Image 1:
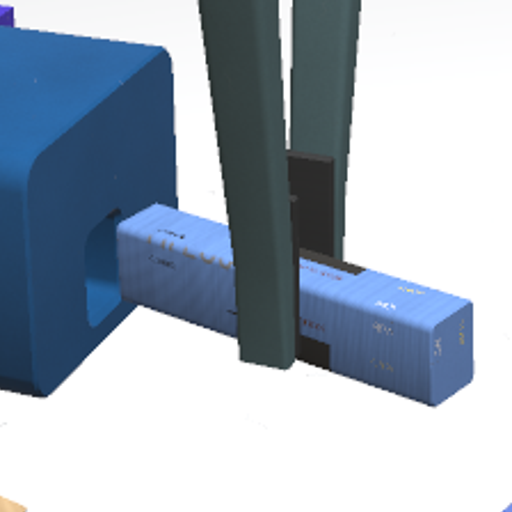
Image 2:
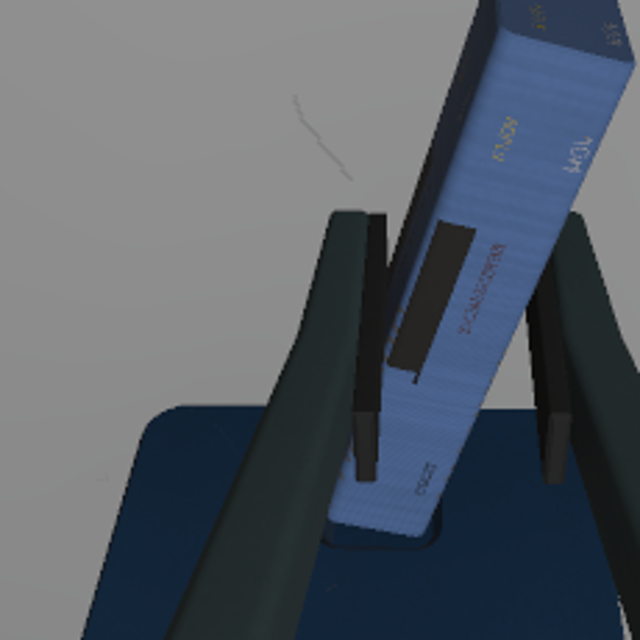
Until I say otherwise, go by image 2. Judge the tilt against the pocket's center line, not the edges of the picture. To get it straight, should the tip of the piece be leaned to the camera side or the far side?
Lean it 2° to the camera side.
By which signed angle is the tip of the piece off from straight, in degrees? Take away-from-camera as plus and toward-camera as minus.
+2°
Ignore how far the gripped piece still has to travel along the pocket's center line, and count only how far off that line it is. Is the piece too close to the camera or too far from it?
Too close
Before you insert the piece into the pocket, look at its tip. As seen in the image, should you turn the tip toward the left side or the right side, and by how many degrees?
The right side, 15 degrees
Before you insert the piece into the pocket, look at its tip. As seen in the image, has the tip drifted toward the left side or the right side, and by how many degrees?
The left side, 15 degrees
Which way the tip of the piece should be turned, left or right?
It should be turned to the right.
